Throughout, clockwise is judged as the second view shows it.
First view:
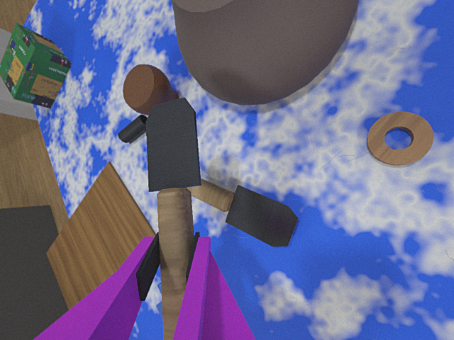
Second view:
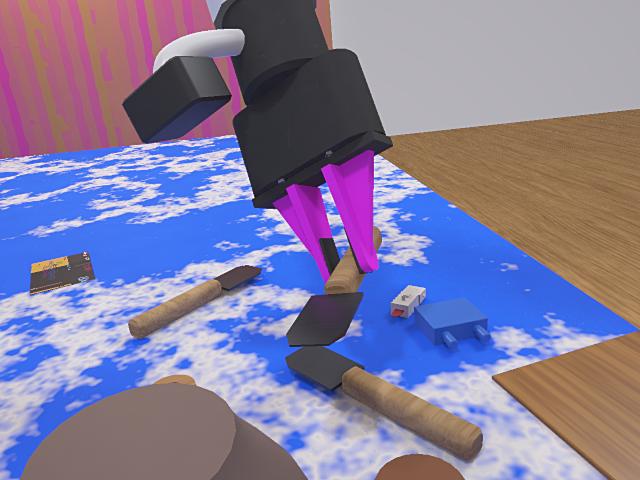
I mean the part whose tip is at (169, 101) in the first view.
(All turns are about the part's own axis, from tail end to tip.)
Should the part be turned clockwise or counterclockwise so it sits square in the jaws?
Counterclockwise
